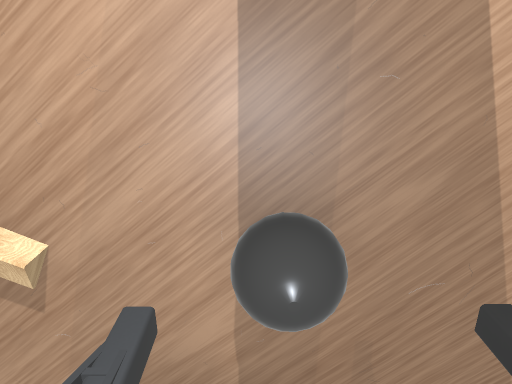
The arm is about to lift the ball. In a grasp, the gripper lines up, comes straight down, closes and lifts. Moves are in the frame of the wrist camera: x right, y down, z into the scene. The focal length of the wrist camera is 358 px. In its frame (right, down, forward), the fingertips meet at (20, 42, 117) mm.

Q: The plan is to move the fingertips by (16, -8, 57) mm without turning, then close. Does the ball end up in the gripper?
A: No

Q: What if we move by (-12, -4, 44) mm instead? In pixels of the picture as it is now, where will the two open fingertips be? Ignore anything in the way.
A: (157, 276) and (389, 274)
